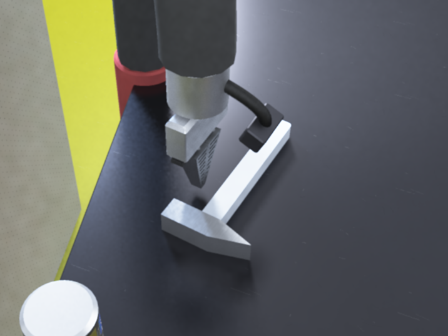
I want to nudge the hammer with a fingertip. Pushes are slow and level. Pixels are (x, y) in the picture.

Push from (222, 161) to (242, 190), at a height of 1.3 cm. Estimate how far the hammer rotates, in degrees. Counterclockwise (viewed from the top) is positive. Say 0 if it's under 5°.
-21

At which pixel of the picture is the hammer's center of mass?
(205, 222)

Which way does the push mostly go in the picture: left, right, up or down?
down
